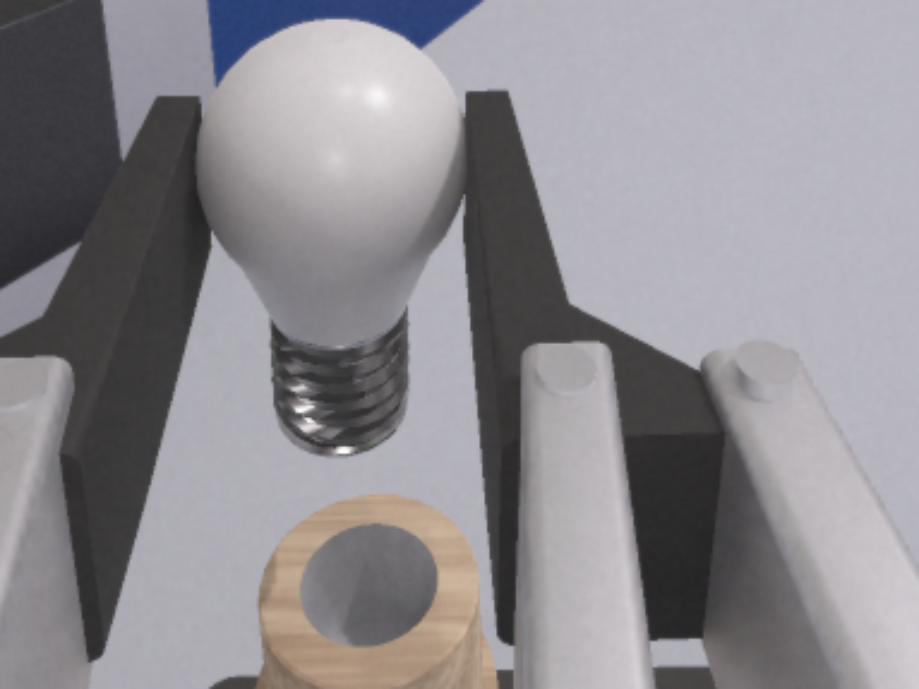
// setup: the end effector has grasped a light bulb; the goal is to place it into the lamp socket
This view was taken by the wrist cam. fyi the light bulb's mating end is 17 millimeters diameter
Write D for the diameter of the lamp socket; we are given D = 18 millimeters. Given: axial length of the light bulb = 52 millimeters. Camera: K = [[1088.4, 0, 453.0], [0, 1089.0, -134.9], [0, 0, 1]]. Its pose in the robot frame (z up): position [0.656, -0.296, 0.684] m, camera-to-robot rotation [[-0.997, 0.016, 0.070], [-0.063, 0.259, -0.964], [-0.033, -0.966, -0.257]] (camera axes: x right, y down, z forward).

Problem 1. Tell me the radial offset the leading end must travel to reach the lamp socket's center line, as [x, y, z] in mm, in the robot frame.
[-2.1, 0.6, 0.0]
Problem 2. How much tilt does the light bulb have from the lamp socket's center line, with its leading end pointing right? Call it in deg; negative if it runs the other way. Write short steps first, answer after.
Leading end at [342, 405]
50 mm back along its center line: [330, 47]
If it were straight, that would be at [315, 35]
The difference has a component of 13.9 px right
At about 9.03 px/mm, that's 13.9 / 9.03 = 1.5 mm
Its top leans asin(1.5 / 50) = 2° that way, so its leading end points left
Answer: -2
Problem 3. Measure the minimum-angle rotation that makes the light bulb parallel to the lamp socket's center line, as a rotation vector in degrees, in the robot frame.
[4, 3, 0]
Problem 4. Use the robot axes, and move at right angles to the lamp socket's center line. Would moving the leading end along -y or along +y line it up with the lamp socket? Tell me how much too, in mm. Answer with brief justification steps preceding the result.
Move right ≈ 1.9 mm, along [-0.98, -0.20, 0.00]
Move farther from the camera ≈ -1.1 mm, along [0.20, -0.98, 0.00]
y: 1.9 × -0.2 + -1.1 × -0.98 = 0.7 mm
Answer: 0.7 mm +y
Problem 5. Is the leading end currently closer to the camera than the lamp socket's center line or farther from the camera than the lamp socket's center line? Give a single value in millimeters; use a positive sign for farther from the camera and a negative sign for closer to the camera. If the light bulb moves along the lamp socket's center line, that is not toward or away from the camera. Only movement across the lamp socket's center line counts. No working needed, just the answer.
1.1
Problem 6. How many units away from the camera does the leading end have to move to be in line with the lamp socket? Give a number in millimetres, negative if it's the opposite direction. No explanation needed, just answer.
-1.1
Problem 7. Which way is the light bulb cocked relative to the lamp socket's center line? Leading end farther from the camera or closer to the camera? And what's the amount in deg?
4° farther
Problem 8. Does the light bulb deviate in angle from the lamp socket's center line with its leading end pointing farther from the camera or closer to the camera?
Farther
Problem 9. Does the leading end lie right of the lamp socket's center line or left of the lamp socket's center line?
Left
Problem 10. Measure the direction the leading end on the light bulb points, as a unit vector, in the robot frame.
[0.04, -0.06, -1.00]
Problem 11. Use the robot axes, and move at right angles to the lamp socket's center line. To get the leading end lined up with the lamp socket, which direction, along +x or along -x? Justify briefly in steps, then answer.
Move right ≈ 1.9 mm, along [-0.98, -0.20, 0.00]
Move farther from the camera ≈ -1.1 mm, along [0.20, -0.98, 0.00]
x: 1.9 × -0.98 + -1.1 × 0.2 = -2.1 mm
Answer: -x
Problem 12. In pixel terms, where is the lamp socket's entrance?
[369, 581]
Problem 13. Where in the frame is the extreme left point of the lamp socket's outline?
[299, 592]
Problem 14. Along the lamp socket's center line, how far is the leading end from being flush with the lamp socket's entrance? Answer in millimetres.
26.7 mm
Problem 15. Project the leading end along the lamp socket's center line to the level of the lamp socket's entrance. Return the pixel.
[354, 576]
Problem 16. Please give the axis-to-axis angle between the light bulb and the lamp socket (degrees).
4
